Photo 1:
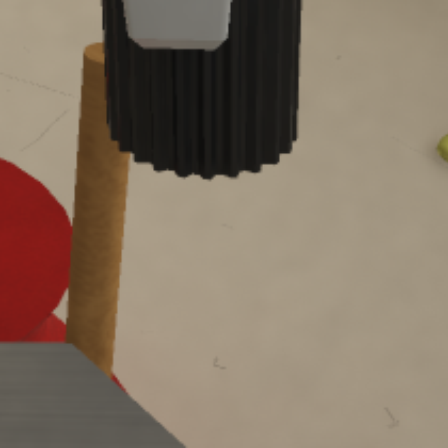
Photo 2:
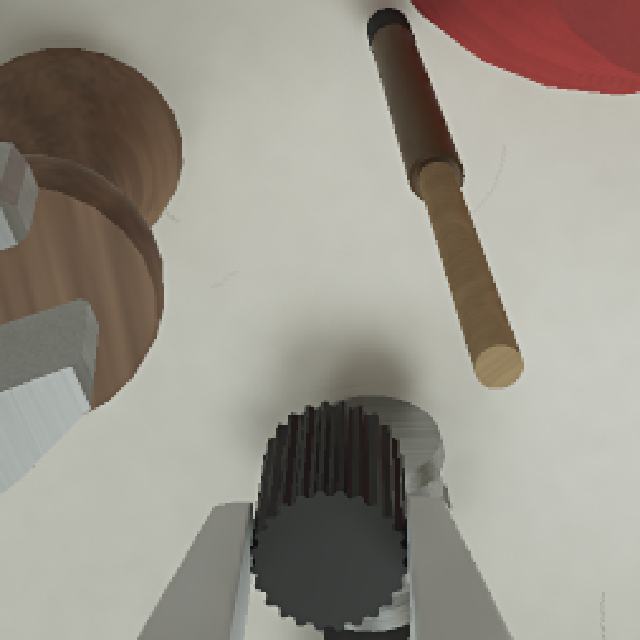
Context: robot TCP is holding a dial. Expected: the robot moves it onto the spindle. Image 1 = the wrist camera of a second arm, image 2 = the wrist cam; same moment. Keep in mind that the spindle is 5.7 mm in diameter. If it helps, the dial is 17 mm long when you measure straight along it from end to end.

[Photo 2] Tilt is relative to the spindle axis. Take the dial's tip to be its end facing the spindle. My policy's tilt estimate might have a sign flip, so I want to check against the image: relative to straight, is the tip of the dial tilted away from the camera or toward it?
The tip is tilted away from the camera.
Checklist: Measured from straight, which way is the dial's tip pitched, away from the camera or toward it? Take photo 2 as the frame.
The tip is pitched 6° away from the camera.
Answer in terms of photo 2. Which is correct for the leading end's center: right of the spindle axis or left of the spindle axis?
Left
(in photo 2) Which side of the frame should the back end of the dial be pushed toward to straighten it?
Right
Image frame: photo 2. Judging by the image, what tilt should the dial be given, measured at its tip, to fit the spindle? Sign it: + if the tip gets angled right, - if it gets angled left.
-4°
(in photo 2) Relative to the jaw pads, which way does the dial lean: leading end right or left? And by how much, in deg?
0°
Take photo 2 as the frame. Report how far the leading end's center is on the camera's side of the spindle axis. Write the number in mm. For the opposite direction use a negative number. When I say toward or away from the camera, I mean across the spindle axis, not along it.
-6.0
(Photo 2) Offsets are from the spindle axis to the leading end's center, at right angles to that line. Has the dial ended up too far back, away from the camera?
Yes
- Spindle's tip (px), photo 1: x=110, y=53
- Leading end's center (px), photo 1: x=200, y=125
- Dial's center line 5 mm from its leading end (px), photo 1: x=199, y=75
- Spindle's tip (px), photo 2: x=498, y=367
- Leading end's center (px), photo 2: x=333, y=464
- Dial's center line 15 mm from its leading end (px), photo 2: x=330, y=547
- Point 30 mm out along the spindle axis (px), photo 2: x=559, y=551
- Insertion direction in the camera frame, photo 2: [-0.11, -0.31, 0.94]
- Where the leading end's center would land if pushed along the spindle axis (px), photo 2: x=332, y=448
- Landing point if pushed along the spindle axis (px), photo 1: x=197, y=155
